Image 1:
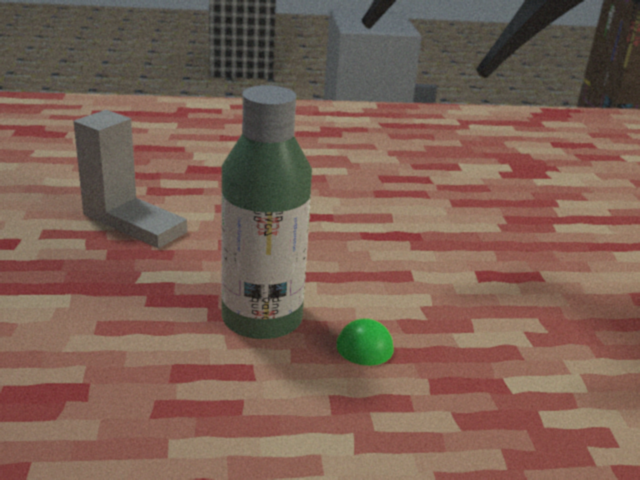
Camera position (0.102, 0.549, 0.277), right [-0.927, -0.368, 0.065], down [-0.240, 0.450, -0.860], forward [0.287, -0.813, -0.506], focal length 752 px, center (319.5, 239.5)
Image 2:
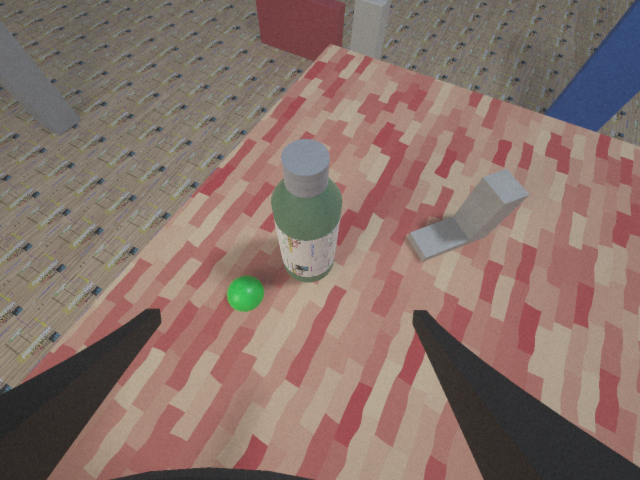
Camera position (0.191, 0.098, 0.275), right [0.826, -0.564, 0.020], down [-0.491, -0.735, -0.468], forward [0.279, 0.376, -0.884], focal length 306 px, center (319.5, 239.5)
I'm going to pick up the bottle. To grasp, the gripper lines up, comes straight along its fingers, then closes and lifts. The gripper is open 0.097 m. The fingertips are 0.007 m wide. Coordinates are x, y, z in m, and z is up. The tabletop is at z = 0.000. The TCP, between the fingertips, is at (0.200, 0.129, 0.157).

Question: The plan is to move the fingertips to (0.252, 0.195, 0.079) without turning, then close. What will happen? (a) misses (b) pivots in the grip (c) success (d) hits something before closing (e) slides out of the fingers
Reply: c
